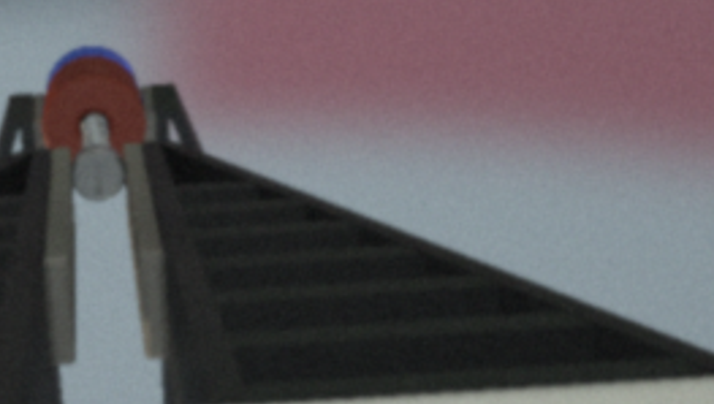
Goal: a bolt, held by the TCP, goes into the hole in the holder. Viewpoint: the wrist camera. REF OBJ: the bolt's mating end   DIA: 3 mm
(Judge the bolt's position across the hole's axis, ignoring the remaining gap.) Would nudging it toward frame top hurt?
Yes
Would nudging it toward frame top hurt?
Yes
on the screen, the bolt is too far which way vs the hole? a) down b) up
b
